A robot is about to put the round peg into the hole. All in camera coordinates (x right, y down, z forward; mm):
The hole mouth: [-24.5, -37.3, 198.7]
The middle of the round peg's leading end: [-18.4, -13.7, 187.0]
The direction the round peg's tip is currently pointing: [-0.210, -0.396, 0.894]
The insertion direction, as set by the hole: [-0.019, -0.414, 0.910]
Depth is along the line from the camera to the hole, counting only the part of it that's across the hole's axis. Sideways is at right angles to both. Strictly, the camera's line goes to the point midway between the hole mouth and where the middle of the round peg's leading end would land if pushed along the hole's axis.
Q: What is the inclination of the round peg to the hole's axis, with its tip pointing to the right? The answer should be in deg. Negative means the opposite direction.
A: -10
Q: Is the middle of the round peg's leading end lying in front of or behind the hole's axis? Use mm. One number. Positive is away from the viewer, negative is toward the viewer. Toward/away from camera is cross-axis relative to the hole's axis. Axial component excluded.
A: 14.1
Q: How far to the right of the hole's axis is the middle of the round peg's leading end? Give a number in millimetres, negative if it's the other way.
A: 10.4
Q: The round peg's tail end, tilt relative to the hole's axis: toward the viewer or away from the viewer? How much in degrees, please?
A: 4° toward
